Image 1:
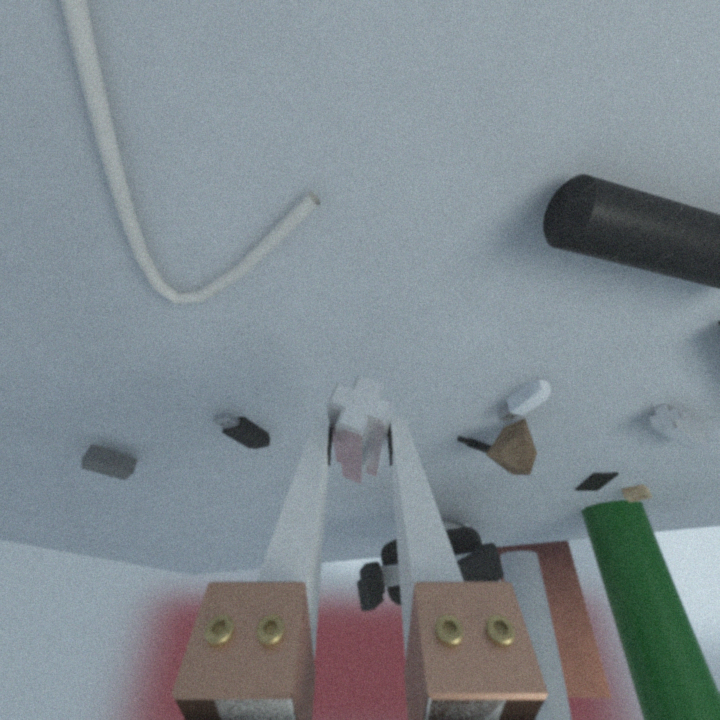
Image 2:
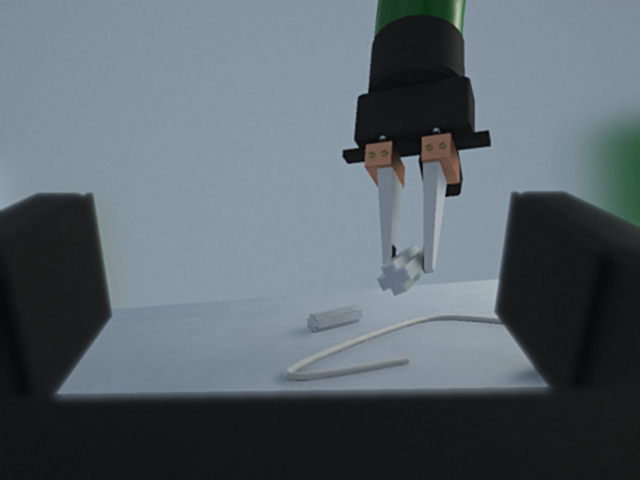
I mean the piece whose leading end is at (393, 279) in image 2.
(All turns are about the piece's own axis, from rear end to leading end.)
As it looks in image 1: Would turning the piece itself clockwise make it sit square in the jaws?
no

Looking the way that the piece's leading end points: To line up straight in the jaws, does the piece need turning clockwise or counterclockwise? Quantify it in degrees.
counterclockwise, 21°
